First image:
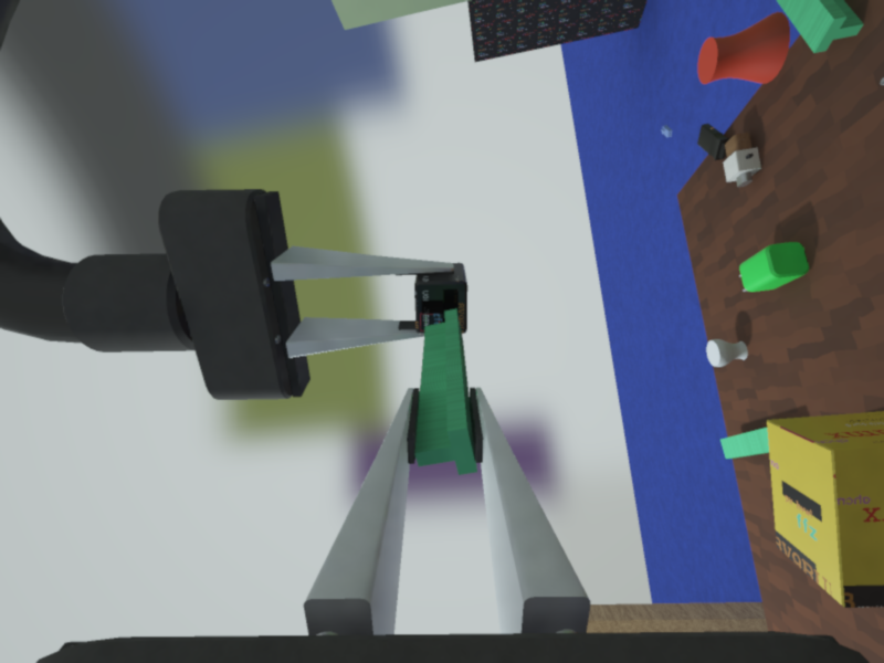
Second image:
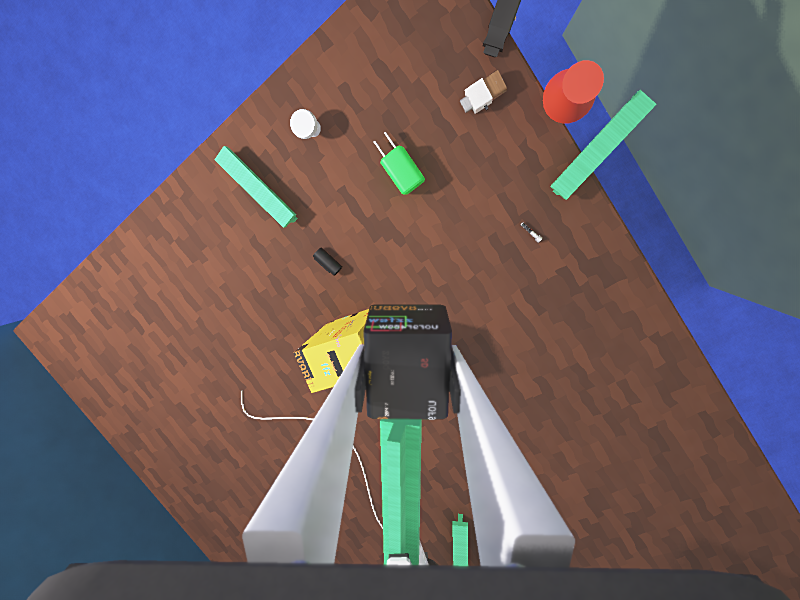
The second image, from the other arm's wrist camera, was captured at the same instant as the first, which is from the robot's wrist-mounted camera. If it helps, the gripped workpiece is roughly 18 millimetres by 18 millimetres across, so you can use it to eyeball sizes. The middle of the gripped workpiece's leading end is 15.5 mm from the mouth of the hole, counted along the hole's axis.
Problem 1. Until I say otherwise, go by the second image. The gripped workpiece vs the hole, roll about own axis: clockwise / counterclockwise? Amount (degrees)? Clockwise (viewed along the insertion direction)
11 deg counterclockwise
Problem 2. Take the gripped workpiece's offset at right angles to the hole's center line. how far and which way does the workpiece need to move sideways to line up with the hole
6 mm right
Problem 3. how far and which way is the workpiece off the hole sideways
6 mm left
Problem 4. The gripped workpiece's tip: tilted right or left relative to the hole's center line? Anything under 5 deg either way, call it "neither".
neither
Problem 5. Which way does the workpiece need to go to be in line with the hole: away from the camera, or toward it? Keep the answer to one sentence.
It needs to go toward the camera.
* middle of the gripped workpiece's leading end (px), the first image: (443, 327)
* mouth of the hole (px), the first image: (440, 306)
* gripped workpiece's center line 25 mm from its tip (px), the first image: (443, 349)
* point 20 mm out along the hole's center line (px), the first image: (440, 321)
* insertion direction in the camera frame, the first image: [0.00, -0.42, 0.91]
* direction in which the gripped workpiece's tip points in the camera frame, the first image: [0.00, -0.42, 0.91]
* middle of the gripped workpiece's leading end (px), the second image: (398, 428)
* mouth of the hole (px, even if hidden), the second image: (411, 400)
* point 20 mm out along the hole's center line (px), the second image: (410, 438)
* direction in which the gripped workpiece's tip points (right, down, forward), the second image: [0.00, -0.94, -0.35]
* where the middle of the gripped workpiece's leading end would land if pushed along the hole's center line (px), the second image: (397, 398)
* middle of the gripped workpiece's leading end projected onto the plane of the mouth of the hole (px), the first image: (443, 316)
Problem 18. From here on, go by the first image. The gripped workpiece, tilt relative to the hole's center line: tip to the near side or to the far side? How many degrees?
0 deg
